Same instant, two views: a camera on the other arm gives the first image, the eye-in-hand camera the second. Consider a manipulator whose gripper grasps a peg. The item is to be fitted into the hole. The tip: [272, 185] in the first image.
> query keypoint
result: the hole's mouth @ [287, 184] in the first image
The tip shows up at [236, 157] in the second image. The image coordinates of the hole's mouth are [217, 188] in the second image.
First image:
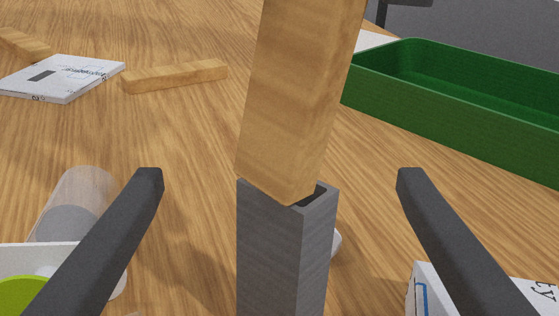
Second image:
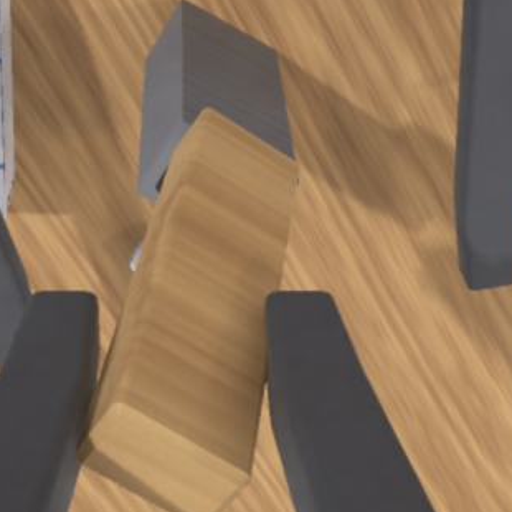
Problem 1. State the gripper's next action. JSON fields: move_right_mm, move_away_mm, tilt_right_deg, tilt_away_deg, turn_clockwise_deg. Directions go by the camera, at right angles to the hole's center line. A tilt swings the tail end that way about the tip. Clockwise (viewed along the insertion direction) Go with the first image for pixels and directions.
{"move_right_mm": 3.7, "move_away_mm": 6.9, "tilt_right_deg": -9, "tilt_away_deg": -2, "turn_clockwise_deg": -2}
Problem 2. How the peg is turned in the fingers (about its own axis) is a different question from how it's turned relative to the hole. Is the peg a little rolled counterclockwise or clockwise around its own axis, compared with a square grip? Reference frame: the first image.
clockwise
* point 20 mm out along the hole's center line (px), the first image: [292, 111]
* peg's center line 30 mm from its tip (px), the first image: [300, 62]
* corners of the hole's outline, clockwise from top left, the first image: [246, 179], [274, 164], [329, 189], [302, 208]
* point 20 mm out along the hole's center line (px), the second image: [221, 249]
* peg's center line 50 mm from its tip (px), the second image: [189, 351]
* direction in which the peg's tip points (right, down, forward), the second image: [0.15, -0.55, 0.82]
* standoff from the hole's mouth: 4 mm
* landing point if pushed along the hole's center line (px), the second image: [235, 146]
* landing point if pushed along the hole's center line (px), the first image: [271, 199]
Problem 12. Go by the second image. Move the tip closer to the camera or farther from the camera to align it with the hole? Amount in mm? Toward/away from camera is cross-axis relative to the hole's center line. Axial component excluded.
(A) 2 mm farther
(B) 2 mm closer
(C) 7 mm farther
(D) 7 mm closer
C
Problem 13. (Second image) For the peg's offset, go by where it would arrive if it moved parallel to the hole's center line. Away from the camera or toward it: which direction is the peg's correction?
Away from the camera.
